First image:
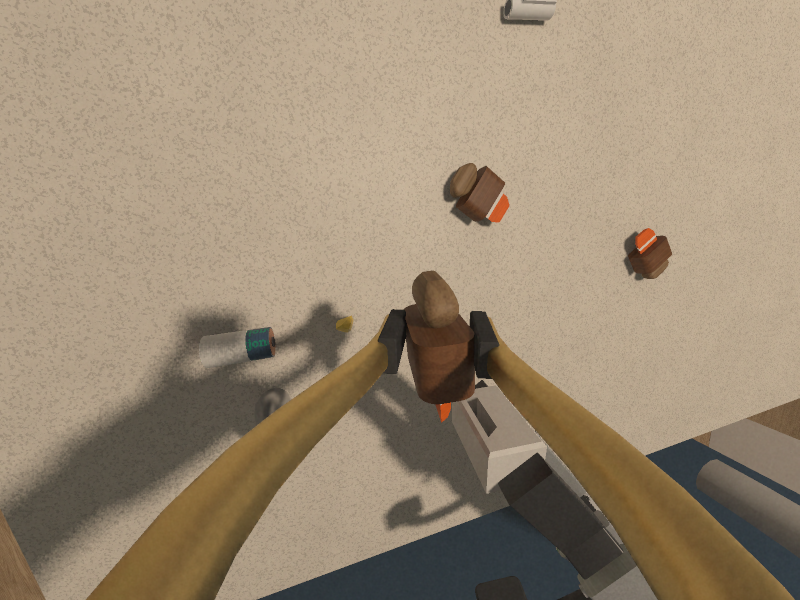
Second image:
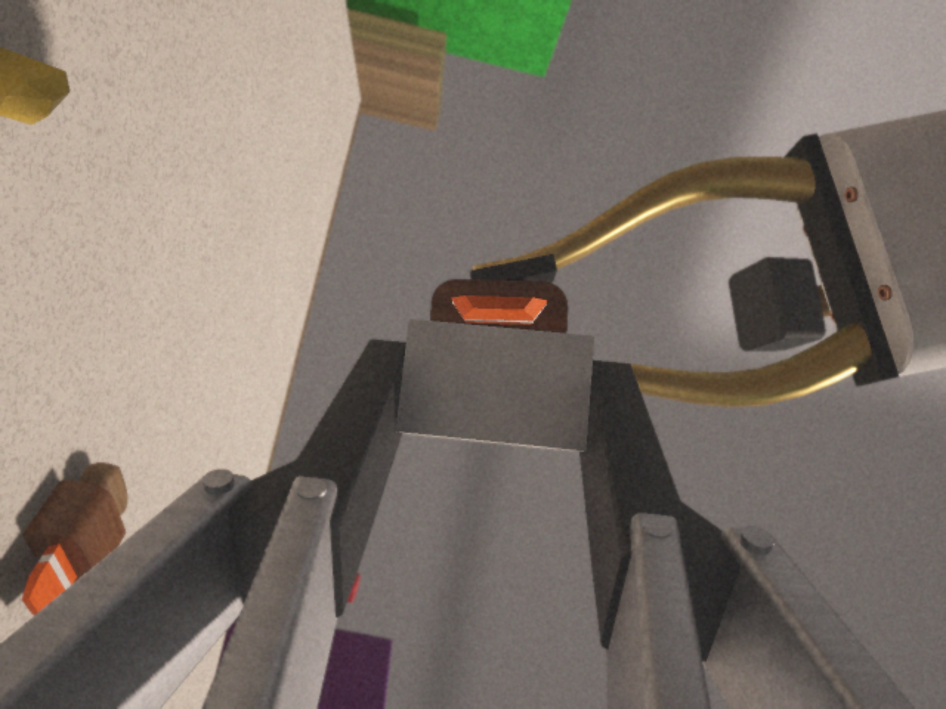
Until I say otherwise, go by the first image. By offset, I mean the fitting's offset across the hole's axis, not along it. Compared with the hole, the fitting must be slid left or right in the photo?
Right
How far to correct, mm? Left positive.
-18.7 mm
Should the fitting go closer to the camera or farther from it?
Farther
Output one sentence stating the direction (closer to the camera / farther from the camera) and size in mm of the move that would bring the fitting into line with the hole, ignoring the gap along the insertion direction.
Move it 8.5 mm farther from the camera.
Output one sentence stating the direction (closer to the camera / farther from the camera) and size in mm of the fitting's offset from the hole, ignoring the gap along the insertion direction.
The fitting is 8.5 mm closer to the camera.
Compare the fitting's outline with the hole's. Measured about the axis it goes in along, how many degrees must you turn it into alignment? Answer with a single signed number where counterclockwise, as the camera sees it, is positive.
+3 degrees
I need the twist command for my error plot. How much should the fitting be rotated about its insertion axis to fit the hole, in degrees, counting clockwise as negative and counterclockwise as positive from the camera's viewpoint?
3°
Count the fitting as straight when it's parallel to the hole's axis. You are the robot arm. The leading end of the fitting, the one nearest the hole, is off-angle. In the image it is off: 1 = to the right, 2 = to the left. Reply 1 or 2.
1
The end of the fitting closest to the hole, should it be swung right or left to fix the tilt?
It should be swung left.
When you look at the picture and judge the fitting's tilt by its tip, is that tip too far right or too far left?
The tip is too far right.
